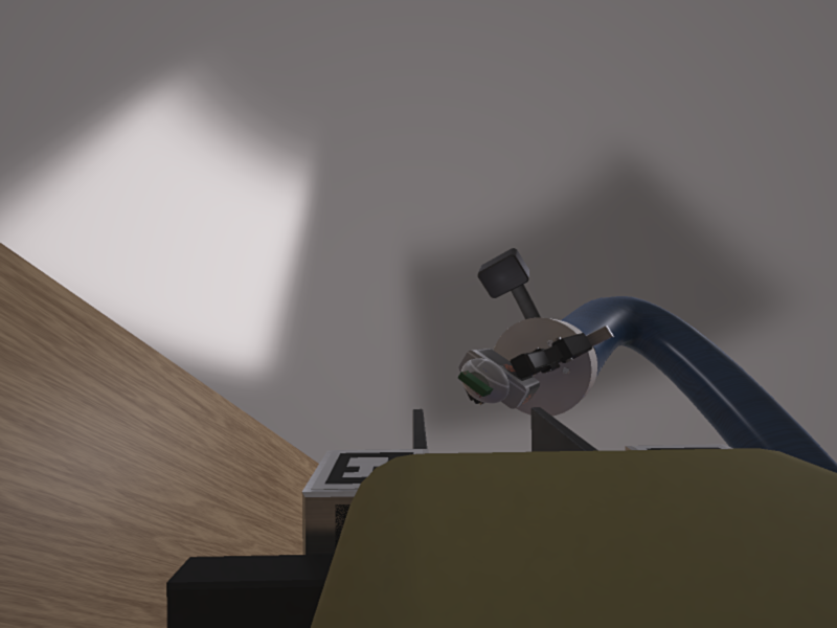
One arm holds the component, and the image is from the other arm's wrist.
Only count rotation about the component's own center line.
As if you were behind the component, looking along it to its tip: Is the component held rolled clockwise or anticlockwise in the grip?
Clockwise
